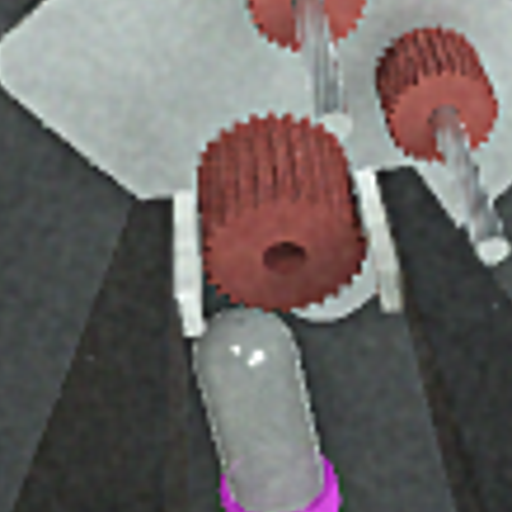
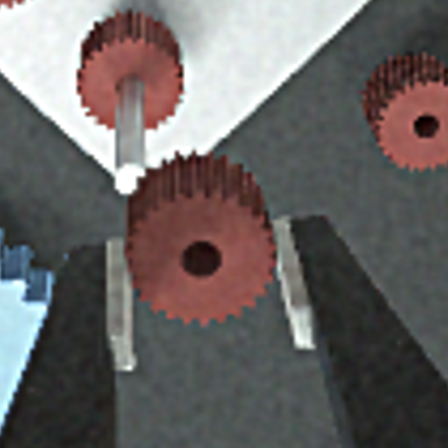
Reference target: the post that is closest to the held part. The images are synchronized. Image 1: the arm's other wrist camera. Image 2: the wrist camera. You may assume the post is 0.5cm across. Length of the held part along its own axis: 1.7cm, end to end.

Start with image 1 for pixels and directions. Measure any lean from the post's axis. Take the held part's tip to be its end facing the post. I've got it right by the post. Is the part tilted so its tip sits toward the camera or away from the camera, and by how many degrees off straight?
Tip toward the camera, 5°

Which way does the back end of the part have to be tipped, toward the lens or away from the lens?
Toward the lens

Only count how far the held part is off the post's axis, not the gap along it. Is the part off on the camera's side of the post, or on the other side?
the camera's side

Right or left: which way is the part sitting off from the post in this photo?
left

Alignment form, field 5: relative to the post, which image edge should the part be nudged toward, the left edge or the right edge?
Right edge
